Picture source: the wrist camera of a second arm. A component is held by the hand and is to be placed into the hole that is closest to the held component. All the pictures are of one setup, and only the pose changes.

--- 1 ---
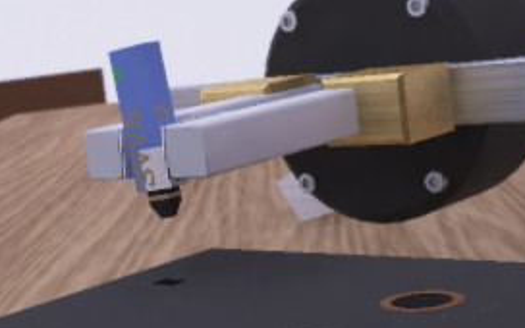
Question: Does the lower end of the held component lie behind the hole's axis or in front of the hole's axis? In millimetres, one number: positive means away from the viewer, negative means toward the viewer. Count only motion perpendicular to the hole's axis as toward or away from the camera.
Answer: +2

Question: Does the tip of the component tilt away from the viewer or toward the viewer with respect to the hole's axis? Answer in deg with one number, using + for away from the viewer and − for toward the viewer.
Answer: -4

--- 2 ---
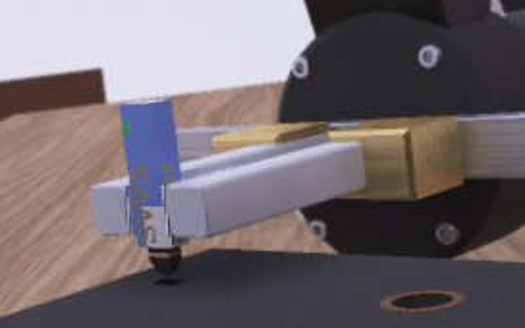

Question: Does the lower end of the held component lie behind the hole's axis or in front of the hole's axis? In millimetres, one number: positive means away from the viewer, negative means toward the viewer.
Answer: 0

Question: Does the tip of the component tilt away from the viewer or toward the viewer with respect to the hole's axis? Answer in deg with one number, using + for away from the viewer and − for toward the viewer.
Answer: 0
